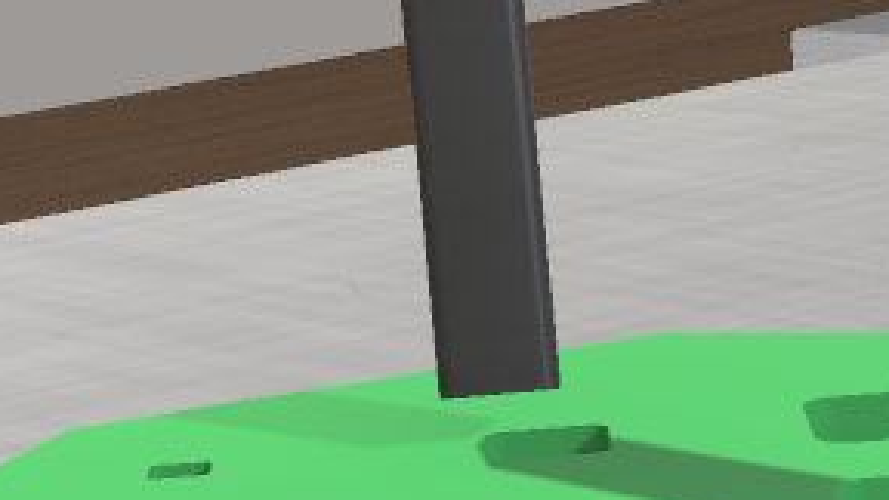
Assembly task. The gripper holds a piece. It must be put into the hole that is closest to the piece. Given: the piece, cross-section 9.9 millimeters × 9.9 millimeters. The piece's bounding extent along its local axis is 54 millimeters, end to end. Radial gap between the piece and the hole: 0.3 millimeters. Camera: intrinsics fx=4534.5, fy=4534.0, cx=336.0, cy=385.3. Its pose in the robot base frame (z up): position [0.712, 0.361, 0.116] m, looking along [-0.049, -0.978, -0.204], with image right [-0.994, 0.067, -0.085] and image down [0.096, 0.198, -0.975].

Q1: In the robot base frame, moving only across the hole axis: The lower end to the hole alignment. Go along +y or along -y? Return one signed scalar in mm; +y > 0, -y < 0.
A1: +2
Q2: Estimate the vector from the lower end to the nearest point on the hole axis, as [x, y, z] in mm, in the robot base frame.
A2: [-3.4, 1.6, 0.0]
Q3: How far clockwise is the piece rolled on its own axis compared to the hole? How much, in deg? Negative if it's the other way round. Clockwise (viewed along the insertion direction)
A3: +1.2
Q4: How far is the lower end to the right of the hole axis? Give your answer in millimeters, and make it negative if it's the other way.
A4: -4
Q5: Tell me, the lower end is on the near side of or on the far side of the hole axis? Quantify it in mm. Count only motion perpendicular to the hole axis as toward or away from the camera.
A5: Far side, 1 mm
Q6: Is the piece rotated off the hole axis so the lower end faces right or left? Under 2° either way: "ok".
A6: ok
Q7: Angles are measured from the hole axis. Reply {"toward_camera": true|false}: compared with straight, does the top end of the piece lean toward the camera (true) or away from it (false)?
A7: {"toward_camera": false}
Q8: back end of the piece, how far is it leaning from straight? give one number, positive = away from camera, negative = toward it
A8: +9.5°
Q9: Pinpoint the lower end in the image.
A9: (500, 391)
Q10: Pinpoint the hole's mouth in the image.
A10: (547, 442)
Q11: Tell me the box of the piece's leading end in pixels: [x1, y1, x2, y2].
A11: [439, 383, 560, 400]
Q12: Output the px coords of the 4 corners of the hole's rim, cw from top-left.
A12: (482, 433), (608, 423), (613, 451), (484, 461)
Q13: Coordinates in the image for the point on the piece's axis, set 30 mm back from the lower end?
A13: (465, 32)
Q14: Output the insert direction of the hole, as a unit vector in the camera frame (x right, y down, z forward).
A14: [0.08, 0.98, 0.20]
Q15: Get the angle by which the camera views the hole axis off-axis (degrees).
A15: 77.3°
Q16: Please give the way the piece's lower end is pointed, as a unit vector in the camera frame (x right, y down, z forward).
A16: [0.10, 0.99, 0.04]
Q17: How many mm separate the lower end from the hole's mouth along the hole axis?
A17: 4 mm
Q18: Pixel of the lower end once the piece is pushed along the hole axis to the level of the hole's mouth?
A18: (504, 442)
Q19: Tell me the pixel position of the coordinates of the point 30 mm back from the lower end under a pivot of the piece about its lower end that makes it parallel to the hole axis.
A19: (472, 34)
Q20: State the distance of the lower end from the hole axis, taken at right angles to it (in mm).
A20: 4 mm
